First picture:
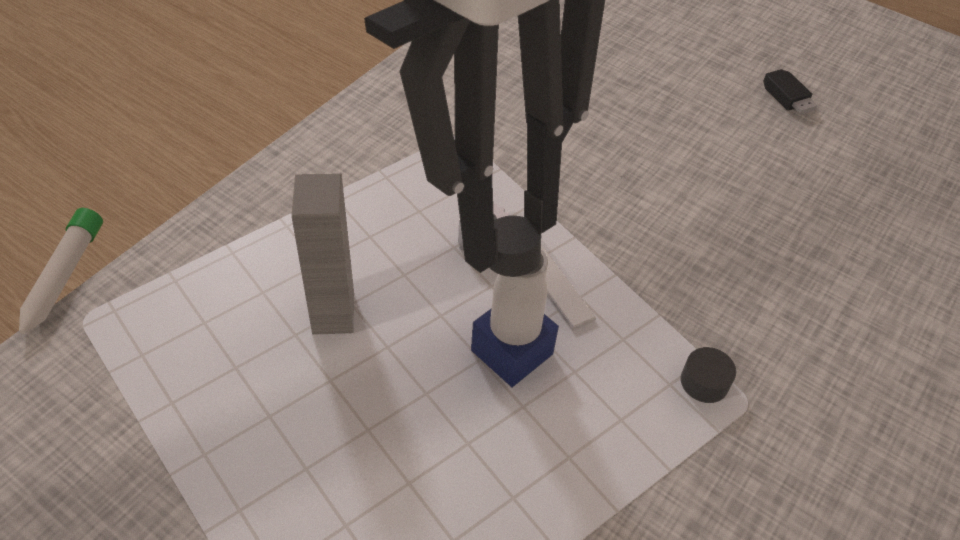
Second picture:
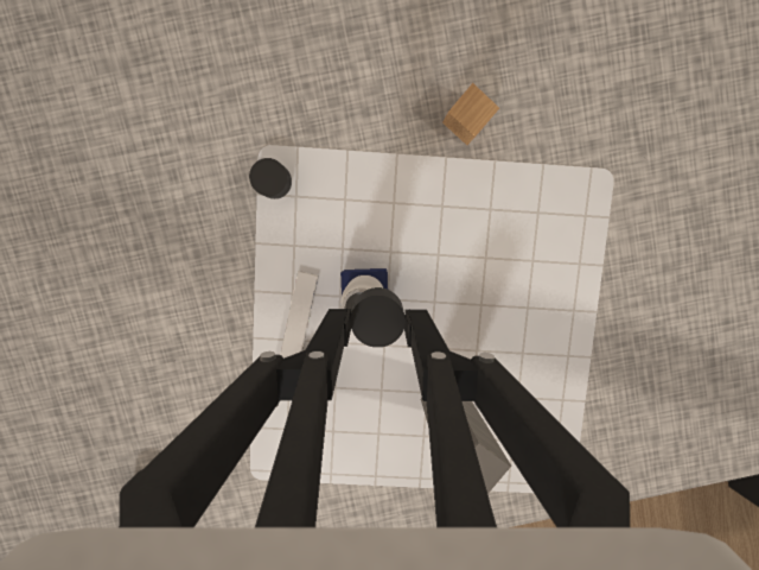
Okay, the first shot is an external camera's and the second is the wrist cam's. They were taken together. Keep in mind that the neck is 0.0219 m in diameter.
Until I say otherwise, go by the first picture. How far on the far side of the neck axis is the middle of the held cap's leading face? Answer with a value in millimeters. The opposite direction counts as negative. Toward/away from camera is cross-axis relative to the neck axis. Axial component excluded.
-6
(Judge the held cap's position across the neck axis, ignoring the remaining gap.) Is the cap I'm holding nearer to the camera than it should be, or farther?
It's nearer than it should be.
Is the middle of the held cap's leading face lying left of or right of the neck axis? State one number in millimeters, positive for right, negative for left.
-5
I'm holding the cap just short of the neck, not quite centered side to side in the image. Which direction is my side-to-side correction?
Rightward.
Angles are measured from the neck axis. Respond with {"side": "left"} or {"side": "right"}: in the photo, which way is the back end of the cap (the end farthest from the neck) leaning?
{"side": "left"}
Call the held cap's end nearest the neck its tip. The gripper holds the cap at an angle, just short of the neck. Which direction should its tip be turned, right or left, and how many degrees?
Left, 6 degrees
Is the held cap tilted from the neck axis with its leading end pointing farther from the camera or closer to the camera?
Closer
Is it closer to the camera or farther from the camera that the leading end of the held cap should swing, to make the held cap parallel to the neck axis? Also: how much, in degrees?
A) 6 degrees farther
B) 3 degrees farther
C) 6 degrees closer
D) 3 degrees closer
A
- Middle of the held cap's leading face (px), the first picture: [512, 257]
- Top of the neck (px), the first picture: [524, 259]
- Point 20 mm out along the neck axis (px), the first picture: [528, 231]
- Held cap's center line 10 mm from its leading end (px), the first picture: [512, 241]
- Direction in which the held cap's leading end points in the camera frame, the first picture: [0.04, 0.72, 0.70]
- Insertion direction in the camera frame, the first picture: [-0.04, 0.63, 0.77]
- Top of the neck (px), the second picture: [362, 308]
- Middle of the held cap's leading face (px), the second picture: [377, 311]
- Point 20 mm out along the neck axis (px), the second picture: [360, 317]
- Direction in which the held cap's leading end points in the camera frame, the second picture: [-0.01, -0.24, 0.97]
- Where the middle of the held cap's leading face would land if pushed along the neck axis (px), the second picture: [377, 308]
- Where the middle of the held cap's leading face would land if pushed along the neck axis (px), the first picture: [511, 268]
